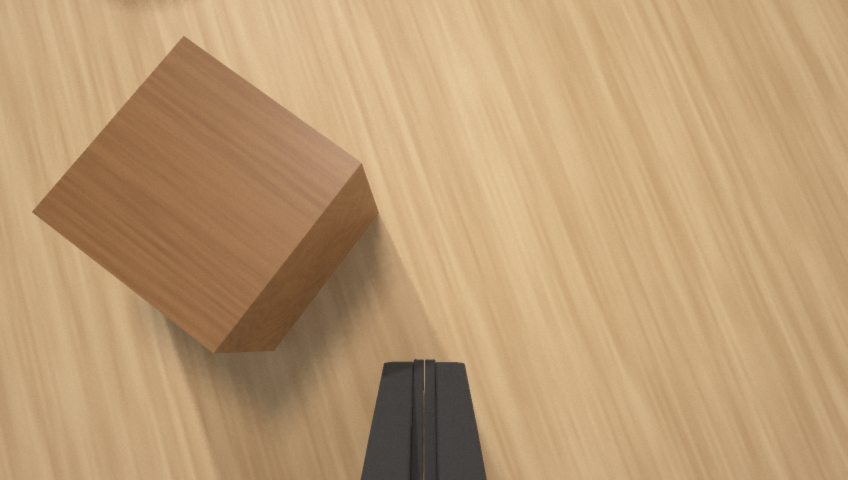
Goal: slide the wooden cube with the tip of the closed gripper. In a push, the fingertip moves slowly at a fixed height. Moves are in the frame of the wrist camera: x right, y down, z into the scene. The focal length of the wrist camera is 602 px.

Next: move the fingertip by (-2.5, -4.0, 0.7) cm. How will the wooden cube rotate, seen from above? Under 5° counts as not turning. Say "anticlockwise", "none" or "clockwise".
anticlockwise

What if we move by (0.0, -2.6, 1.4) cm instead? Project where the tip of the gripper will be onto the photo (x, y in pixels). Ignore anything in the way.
(424, 245)

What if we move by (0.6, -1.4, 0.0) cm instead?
(454, 305)

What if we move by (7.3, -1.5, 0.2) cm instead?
(794, 299)
